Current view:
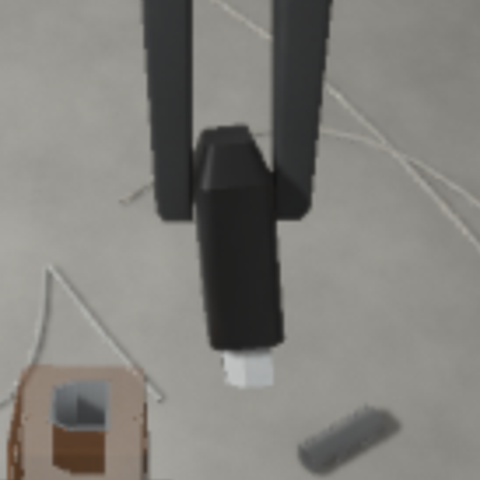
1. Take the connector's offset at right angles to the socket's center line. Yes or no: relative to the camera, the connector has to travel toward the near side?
Yes
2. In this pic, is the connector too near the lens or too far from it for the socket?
Too far
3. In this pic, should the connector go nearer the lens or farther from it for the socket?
Nearer
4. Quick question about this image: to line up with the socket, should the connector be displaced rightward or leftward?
It should be displaced leftward.
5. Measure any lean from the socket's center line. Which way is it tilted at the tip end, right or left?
right
